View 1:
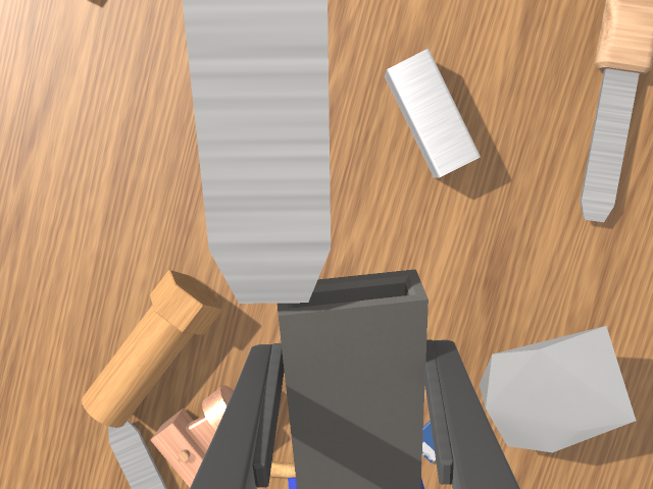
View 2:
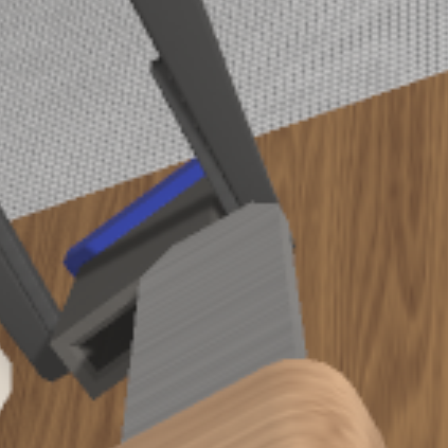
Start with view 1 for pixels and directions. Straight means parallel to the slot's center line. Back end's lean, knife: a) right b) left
a

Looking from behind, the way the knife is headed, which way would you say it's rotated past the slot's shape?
Clockwise.

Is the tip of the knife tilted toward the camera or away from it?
toward

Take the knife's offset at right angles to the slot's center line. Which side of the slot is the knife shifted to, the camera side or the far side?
The camera side, 4.0 mm.

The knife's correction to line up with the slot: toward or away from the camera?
Away

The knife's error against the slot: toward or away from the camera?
Toward

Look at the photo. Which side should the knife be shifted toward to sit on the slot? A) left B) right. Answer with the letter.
B

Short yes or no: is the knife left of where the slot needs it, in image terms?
Yes
